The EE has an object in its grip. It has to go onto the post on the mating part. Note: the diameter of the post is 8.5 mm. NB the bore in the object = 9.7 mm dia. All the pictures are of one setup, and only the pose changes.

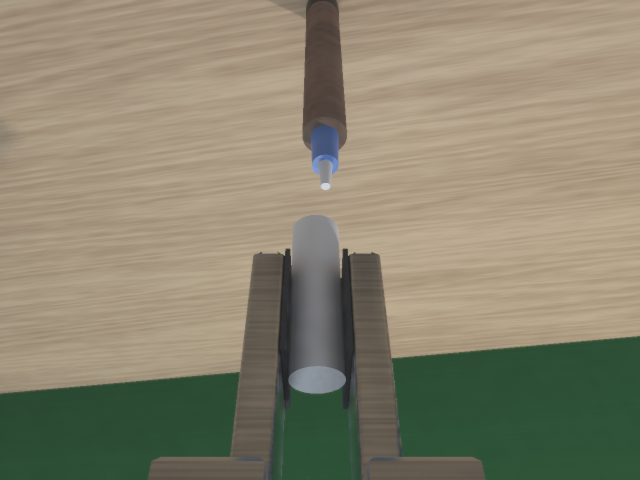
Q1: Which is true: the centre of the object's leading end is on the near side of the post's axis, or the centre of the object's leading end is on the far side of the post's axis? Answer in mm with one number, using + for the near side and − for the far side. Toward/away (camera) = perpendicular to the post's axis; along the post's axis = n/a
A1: 0

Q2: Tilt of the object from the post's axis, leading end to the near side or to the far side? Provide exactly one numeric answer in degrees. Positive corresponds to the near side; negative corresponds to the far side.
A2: 2

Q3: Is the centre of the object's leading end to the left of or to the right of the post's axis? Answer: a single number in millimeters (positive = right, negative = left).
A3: -3

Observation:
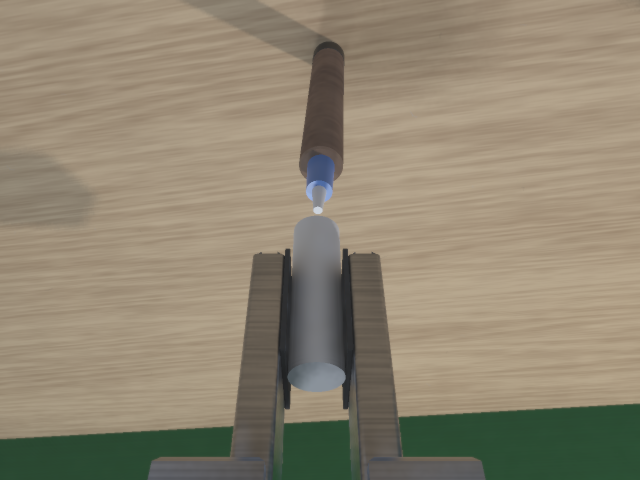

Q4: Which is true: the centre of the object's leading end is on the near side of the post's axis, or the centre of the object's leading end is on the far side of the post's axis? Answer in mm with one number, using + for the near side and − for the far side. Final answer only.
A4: 2

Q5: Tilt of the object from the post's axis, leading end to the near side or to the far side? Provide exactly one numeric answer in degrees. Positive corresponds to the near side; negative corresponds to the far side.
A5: 7

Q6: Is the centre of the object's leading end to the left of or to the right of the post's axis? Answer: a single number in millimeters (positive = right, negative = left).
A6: 0

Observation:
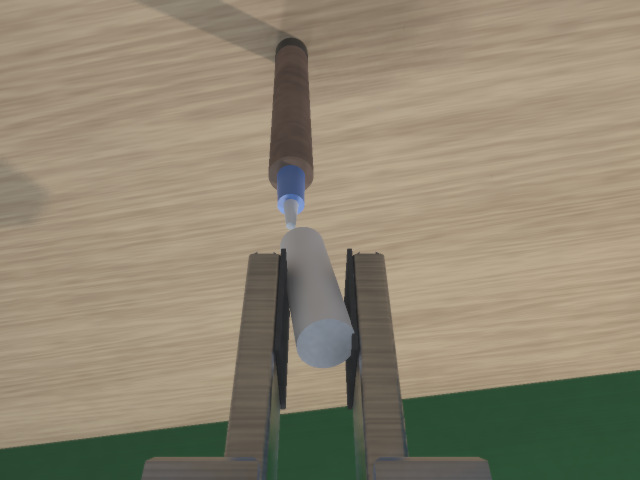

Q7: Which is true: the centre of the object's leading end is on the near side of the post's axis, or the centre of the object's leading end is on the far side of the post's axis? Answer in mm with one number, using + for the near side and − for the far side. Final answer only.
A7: -1

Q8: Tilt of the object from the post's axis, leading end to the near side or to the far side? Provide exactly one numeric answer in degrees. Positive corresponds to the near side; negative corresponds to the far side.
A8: -15

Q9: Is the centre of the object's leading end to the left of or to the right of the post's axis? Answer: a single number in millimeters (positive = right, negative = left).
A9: 3
